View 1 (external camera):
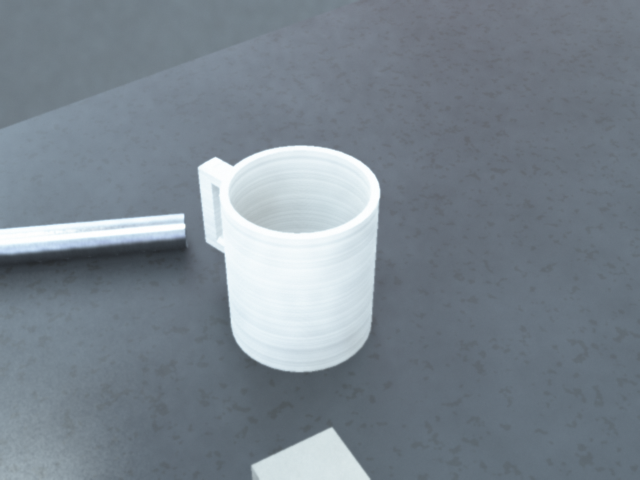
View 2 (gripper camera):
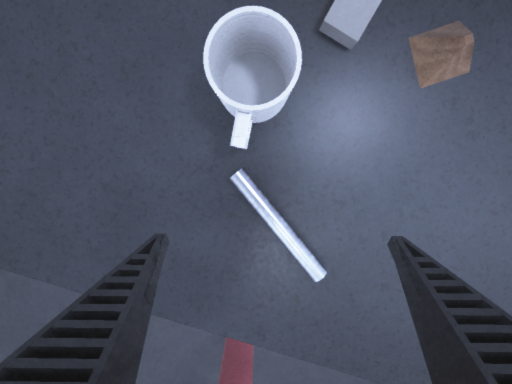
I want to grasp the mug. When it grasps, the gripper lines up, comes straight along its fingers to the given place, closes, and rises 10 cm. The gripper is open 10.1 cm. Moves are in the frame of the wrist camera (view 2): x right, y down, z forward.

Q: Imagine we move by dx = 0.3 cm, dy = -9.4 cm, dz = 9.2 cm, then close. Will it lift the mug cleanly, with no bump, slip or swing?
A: Yes.

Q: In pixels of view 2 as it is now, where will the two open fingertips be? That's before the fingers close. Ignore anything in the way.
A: (209, 101) and (335, 102)

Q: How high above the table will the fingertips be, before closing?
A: 6.3 cm

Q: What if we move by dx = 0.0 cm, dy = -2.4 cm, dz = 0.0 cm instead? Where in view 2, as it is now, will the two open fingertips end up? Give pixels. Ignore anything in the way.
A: (168, 185) and (389, 187)

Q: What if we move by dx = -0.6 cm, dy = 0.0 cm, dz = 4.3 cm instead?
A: (181, 225) and (344, 227)

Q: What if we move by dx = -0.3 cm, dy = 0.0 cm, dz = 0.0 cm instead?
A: (162, 237) and (382, 239)

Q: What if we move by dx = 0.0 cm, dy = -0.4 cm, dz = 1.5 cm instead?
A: (177, 224) and (374, 226)

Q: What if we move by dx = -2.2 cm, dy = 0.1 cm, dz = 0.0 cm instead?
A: (119, 240) and (340, 242)

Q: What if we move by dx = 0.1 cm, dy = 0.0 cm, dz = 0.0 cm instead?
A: (169, 237) and (389, 239)

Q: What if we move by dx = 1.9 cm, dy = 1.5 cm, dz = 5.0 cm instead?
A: (223, 247) and (379, 248)

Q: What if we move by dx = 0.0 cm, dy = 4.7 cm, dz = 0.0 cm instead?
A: (168, 339) and (389, 341)
